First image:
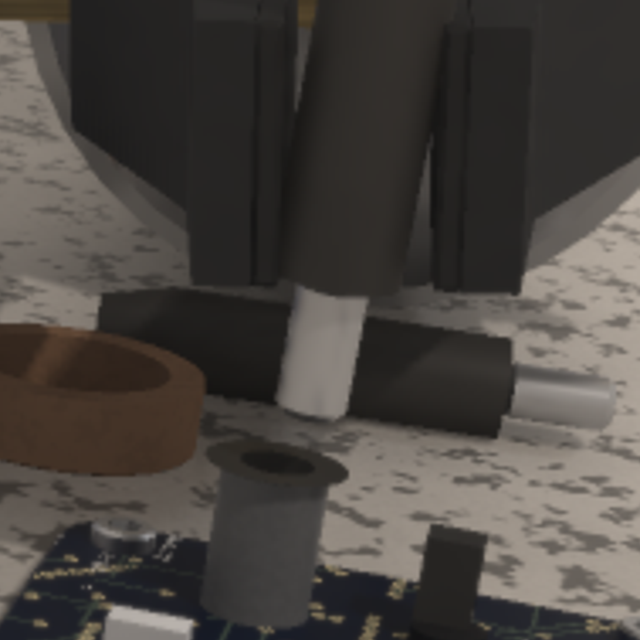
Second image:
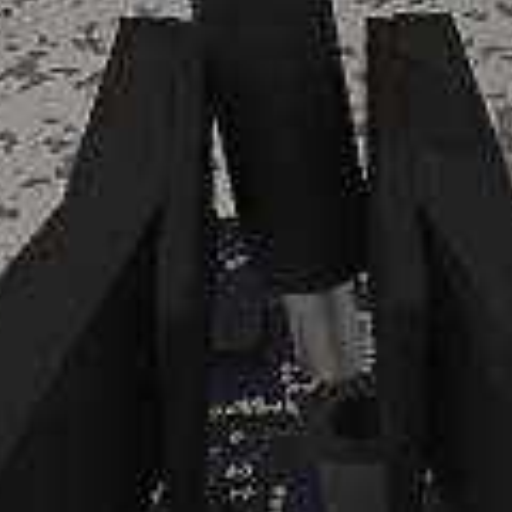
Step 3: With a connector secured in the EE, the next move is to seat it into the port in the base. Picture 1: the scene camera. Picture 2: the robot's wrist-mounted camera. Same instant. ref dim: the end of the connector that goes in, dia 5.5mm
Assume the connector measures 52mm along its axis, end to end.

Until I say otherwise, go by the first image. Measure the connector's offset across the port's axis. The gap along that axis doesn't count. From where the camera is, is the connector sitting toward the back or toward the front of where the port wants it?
front
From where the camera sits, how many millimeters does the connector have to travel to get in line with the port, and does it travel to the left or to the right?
1.8 mm, to the left
